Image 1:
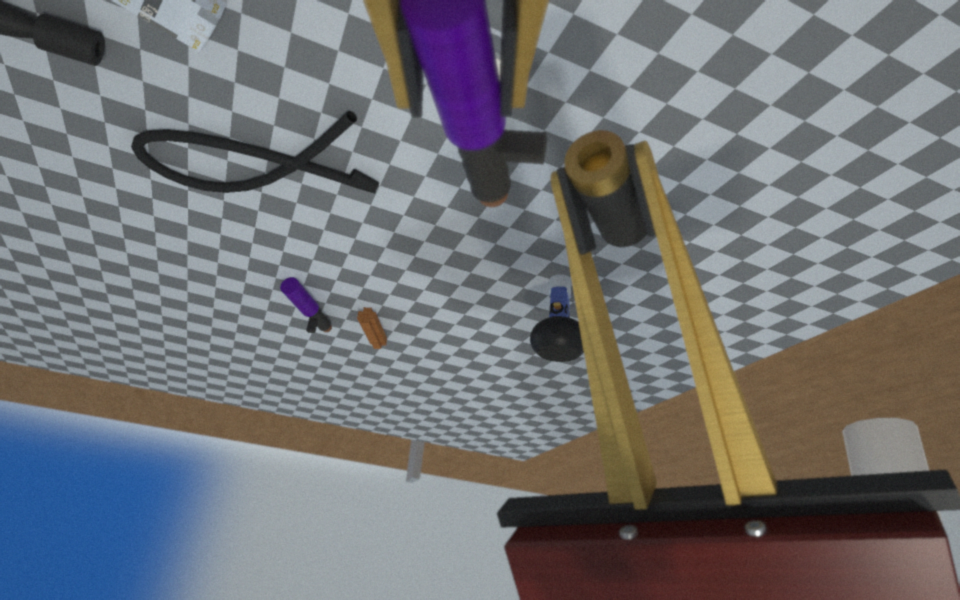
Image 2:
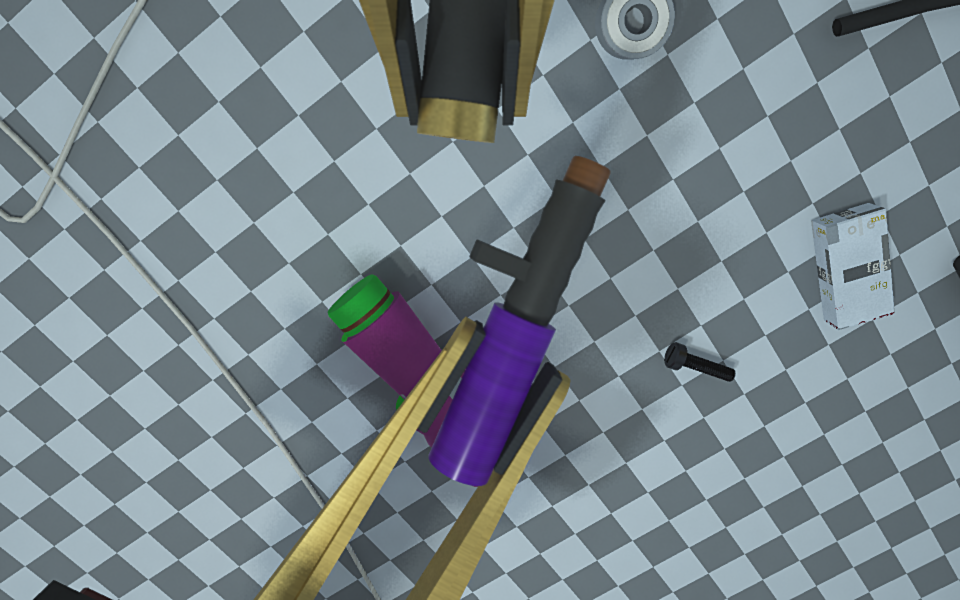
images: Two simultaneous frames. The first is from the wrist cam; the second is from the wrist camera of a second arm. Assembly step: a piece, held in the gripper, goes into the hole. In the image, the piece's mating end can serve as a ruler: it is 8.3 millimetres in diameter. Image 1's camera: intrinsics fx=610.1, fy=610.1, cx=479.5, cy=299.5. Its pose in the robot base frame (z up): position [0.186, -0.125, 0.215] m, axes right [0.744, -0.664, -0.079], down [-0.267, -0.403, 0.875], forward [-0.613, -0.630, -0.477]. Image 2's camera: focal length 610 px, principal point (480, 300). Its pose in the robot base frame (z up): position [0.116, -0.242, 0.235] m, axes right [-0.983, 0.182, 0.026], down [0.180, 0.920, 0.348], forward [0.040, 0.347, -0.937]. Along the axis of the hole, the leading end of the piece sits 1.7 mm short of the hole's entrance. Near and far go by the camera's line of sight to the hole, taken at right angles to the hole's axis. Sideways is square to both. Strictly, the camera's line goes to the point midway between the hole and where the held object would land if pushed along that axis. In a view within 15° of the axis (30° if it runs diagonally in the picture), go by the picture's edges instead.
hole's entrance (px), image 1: (594, 156)
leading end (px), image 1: (493, 194)
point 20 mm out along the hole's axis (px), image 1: (572, 109)
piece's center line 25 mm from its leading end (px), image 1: (480, 144)
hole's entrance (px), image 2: (455, 138)
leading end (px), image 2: (592, 163)
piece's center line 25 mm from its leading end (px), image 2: (542, 277)
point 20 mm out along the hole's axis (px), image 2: (445, 233)
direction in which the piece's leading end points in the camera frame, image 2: [0.39, -0.91, -0.12]
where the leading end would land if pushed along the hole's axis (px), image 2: (593, 155)
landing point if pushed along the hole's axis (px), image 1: (495, 197)
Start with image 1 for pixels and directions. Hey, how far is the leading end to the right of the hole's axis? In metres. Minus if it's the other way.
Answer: -0.0279
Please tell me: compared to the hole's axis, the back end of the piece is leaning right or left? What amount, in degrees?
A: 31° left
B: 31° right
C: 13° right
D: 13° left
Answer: C
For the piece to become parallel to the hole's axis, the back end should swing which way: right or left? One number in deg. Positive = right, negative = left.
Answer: -13
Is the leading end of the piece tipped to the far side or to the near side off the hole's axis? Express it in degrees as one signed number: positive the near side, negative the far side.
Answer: -11
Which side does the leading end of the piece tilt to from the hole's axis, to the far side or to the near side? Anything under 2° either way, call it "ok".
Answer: far side
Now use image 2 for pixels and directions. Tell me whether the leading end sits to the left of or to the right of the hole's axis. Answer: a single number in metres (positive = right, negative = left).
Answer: +0.0284
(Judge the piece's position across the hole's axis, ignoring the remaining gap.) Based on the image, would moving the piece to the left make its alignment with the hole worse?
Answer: No
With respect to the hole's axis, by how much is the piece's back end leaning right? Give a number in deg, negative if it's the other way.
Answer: -16
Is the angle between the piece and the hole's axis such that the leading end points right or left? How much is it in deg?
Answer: 16° right
